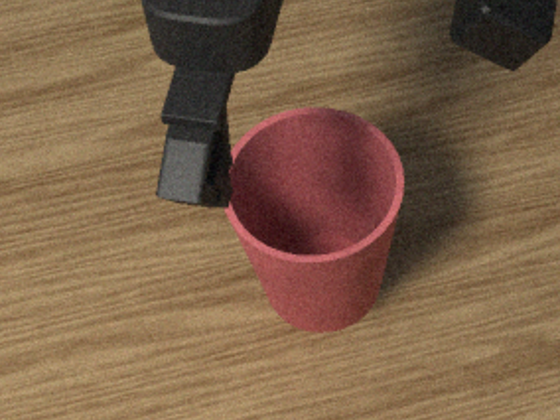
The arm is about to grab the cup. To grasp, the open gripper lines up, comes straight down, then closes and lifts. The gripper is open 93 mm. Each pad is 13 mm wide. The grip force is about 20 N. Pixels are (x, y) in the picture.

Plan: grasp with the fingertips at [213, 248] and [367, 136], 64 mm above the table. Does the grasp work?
Yes.
